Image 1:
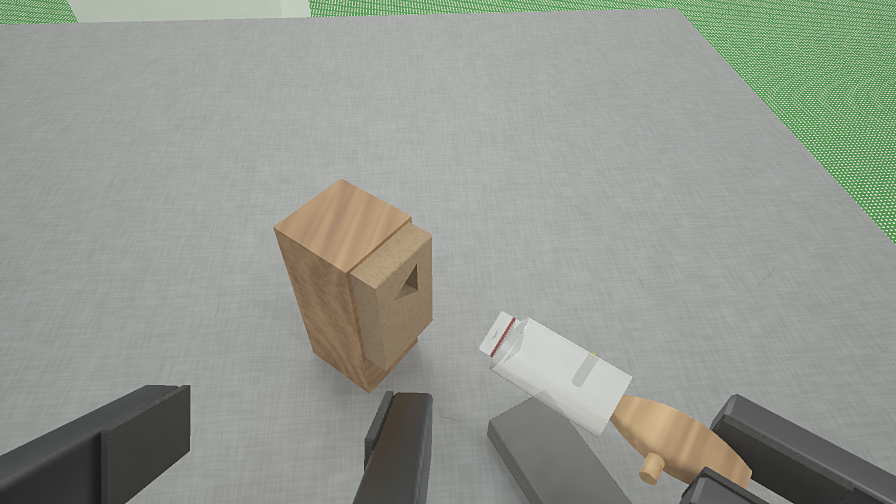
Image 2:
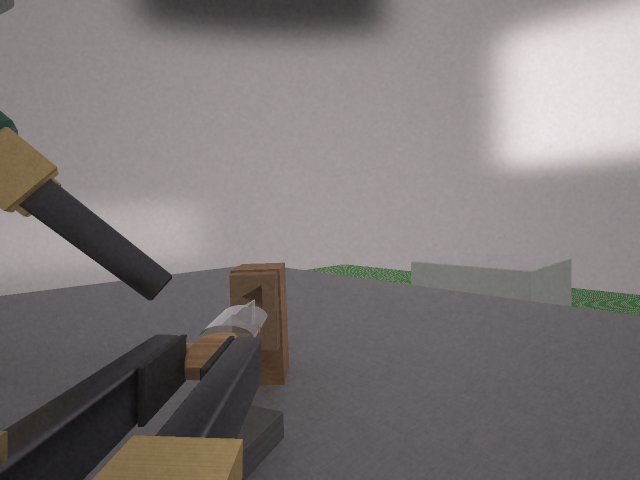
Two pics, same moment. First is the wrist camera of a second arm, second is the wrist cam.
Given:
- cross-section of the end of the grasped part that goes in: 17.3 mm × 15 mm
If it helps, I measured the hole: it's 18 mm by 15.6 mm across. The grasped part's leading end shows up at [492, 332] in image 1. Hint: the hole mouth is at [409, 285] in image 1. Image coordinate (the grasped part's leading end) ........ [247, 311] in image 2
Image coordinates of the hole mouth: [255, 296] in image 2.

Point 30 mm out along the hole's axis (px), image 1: [468, 320]
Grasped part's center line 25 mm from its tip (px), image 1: [548, 365]
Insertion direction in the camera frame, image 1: [-0.80, -0.44, 0.39]
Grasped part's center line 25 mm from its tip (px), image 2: [238, 322]
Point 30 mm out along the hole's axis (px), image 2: [247, 305]
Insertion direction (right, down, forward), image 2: [0.01, -0.06, 1.00]
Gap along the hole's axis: 40.0 mm
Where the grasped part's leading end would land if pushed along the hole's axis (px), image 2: [258, 298]
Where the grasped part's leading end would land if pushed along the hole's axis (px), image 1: [413, 284]
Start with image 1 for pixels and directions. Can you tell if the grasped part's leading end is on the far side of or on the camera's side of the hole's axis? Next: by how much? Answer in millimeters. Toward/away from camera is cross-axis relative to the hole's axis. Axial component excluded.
2.7 mm to the far side
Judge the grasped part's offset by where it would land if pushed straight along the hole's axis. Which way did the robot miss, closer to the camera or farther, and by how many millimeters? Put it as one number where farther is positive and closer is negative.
+2.7 mm
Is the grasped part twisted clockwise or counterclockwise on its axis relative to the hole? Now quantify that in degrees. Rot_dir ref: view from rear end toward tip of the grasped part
3° clockwise
